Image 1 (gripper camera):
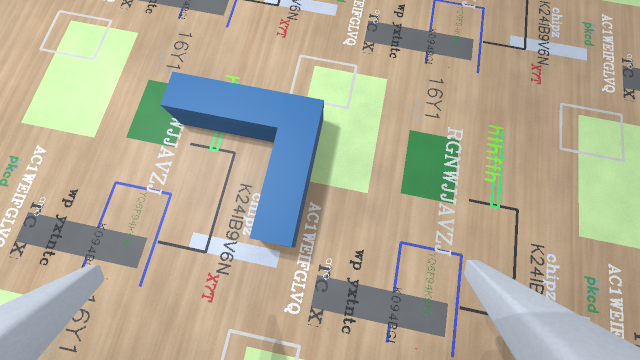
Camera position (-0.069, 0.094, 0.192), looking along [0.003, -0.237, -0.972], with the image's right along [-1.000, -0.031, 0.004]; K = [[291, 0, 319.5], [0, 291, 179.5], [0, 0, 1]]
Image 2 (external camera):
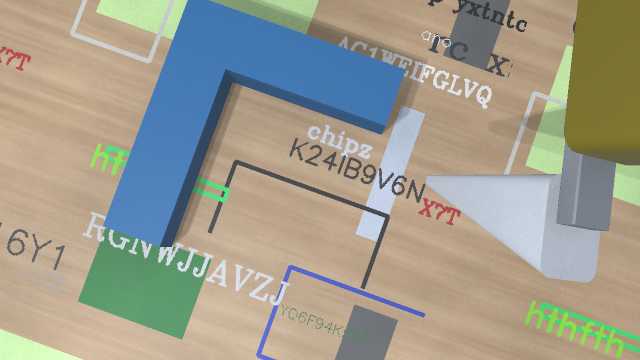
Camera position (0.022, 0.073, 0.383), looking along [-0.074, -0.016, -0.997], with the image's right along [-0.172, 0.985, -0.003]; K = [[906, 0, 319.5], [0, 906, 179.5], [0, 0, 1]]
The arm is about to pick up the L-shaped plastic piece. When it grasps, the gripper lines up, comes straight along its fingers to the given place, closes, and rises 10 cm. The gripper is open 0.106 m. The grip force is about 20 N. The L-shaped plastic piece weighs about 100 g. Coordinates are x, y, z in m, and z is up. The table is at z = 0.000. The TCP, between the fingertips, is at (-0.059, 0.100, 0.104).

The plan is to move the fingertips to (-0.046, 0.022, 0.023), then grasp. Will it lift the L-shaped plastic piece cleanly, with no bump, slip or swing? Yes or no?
Yes

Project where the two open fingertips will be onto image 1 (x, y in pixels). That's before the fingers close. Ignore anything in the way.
(201, 131) and (371, 130)

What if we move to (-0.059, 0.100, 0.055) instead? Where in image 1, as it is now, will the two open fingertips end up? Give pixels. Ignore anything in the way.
(179, 264) and (413, 261)

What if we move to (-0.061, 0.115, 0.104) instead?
(98, 330) and (477, 324)

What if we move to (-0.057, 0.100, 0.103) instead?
(94, 271) and (456, 266)

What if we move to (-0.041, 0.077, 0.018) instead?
(184, 220) and (361, 218)

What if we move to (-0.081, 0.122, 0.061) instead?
(217, 321) and (471, 317)
